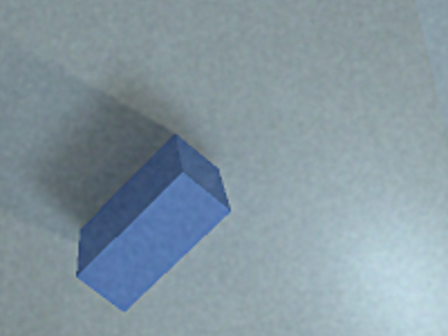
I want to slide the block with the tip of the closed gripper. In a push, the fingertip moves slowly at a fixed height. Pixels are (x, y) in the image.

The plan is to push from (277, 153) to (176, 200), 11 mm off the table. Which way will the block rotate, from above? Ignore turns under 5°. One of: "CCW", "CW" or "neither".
neither
